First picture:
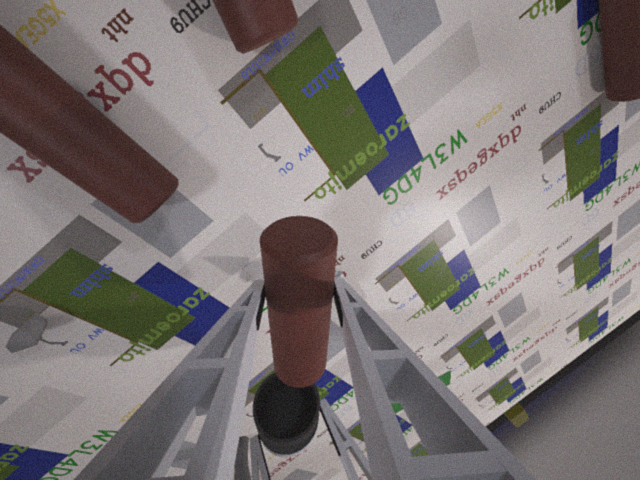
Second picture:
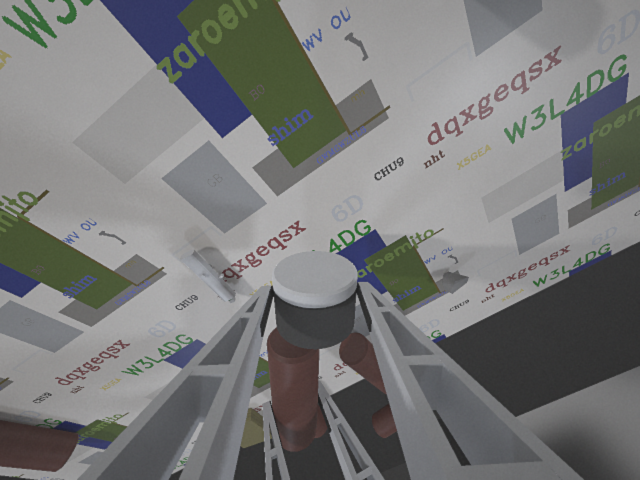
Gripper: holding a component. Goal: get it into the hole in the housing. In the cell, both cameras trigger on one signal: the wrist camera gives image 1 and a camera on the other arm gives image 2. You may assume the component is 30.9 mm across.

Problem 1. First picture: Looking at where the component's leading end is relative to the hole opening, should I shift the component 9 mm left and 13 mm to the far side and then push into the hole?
Not yet. That move goes the wrong way. Swing the component's back end 3° to the near side, pivoting on its tip. Move the component 9 mm left and 13 mm to the near side. Then push it straight in.
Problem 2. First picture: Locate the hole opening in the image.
(286, 402)
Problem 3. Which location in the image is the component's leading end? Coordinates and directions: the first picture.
(300, 362)
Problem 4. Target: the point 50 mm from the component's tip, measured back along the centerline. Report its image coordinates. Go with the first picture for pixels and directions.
(299, 305)
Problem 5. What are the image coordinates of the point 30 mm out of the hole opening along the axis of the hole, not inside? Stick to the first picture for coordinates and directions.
(284, 380)
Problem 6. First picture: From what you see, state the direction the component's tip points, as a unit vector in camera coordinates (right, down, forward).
[-0.04, 0.81, 0.58]
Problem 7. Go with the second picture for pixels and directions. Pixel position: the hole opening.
(315, 319)
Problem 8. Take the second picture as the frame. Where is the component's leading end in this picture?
(293, 338)
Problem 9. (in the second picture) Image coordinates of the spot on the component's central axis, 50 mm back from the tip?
(294, 392)
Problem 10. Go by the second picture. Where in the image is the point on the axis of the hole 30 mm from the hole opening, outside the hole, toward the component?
(315, 361)
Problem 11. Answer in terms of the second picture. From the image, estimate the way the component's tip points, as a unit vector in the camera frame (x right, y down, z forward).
[0.03, -0.89, -0.45]
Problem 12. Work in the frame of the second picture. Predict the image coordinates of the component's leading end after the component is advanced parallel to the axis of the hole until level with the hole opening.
(291, 308)
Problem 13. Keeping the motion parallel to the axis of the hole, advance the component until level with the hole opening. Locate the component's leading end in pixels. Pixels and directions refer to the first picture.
(300, 378)
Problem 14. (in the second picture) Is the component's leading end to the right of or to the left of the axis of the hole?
left
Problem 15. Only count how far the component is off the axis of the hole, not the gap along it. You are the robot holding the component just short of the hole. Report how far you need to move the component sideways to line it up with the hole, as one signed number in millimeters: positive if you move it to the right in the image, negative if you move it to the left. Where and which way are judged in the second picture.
+12 mm
